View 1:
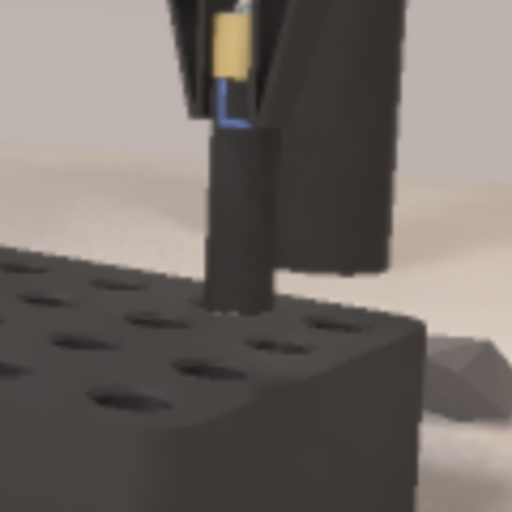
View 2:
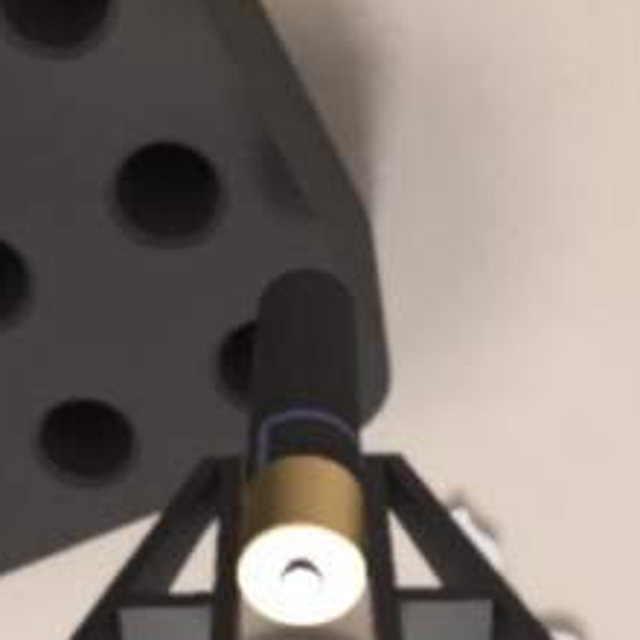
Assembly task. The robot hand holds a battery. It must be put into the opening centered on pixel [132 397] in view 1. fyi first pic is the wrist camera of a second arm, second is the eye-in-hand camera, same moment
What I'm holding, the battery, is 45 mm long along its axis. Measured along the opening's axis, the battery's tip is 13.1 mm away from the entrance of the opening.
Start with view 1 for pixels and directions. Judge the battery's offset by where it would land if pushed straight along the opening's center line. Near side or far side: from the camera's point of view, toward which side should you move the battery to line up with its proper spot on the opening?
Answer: Near side
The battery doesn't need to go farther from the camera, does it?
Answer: No, it doesn't.
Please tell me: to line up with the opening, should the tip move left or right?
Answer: left
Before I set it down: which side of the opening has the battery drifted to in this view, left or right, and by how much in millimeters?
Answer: Right, 14.7 millimeters
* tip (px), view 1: (238, 309)
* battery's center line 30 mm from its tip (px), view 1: (246, 108)
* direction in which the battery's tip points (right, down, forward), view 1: [-0.04, 1.00, 0.02]
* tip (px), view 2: (306, 310)
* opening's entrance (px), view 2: (266, 366)
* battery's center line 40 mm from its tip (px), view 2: (302, 545)
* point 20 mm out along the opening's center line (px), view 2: (265, 463)
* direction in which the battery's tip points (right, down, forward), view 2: [0.03, -0.53, 0.85]
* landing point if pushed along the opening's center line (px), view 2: (304, 254)
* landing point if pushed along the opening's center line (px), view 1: (233, 397)
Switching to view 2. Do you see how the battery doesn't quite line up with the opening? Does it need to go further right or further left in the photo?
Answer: It needs to go further left.
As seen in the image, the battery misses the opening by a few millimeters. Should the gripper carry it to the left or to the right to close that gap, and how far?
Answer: To the left, 4.5 mm
